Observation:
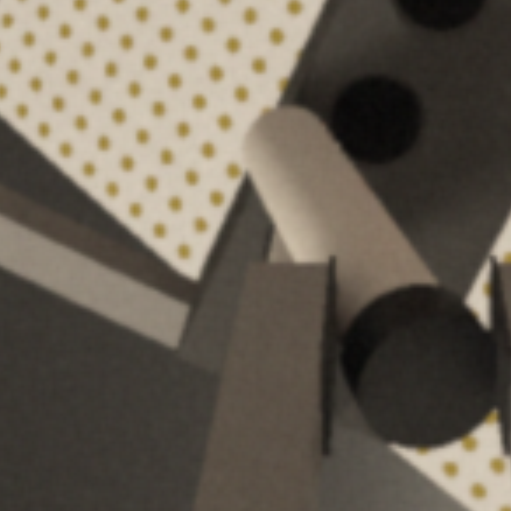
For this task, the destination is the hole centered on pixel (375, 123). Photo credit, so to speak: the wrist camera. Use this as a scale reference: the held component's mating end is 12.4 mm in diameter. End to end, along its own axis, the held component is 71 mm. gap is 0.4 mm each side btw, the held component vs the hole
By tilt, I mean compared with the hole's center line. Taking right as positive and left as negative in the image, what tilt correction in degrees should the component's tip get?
15°

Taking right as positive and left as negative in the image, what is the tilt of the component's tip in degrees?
-15°

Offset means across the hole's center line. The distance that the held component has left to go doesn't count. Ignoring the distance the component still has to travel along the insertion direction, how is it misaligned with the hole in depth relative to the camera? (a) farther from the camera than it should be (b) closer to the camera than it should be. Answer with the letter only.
a

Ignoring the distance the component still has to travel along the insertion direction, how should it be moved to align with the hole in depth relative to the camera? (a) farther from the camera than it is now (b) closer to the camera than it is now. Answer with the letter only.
b

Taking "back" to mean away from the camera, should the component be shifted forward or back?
forward

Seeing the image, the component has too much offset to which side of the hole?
The left

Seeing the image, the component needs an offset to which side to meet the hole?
The right
